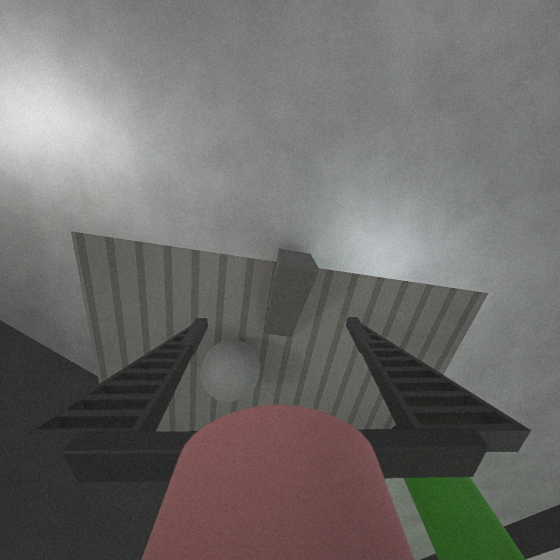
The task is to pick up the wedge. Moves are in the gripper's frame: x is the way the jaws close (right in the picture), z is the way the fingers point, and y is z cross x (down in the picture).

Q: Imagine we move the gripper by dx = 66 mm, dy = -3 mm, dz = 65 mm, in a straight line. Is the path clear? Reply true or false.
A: false

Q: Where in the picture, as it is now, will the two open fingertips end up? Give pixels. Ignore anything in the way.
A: (303, 279) and (399, 279)

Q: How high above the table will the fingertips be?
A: 30 mm
